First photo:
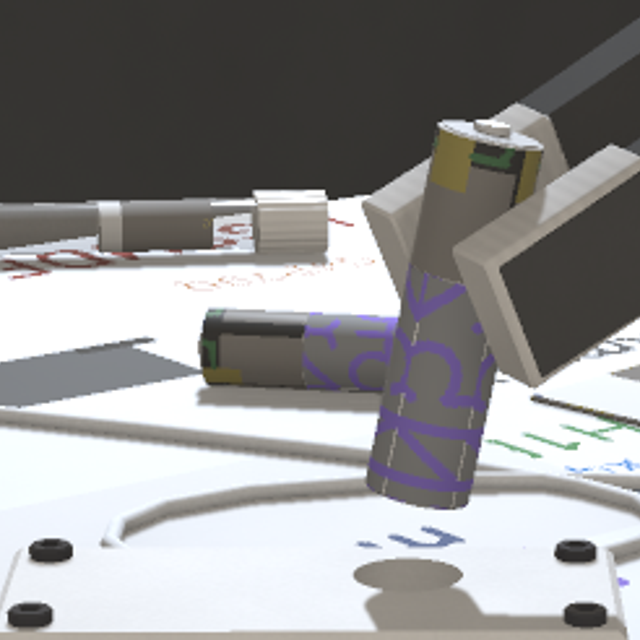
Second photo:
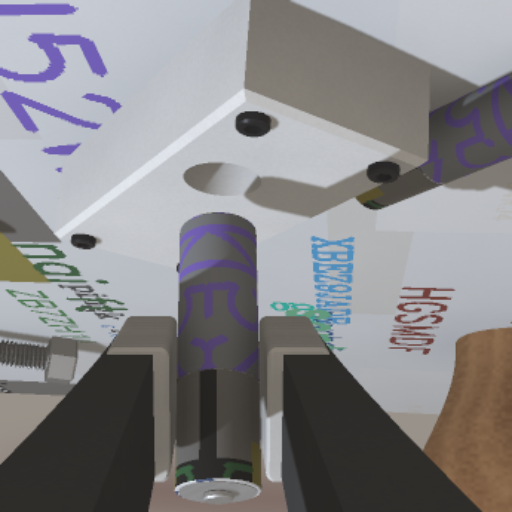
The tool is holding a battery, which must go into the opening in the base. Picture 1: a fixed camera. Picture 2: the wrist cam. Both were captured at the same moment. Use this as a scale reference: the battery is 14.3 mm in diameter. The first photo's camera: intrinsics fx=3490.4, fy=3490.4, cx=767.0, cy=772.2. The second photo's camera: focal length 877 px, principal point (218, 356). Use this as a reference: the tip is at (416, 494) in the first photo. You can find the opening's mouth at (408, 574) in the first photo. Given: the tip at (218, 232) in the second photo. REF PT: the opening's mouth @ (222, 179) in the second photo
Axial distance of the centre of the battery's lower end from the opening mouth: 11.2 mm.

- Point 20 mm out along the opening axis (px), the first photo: (407, 433)
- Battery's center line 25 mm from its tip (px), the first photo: (453, 316)
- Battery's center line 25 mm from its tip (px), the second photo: (218, 353)
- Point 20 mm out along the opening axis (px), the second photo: (214, 279)
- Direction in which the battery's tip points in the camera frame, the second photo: [0.00, -0.91, 0.41]
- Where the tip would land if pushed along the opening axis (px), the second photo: (222, 176)
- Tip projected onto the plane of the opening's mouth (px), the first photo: (416, 573)
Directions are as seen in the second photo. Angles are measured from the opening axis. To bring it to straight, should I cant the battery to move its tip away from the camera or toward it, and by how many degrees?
Tip toward the camera, 11°
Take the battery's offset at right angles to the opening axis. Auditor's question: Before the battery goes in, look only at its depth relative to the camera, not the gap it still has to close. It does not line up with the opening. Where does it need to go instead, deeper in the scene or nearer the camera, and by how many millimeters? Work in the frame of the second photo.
Deeper in the scene, 1 mm
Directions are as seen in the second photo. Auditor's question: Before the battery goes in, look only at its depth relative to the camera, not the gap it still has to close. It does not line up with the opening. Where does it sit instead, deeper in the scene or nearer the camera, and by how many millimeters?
Nearer the camera, 1 mm
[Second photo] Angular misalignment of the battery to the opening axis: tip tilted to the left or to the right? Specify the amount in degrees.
4 degrees left
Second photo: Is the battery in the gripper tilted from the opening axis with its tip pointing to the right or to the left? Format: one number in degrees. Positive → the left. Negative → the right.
4
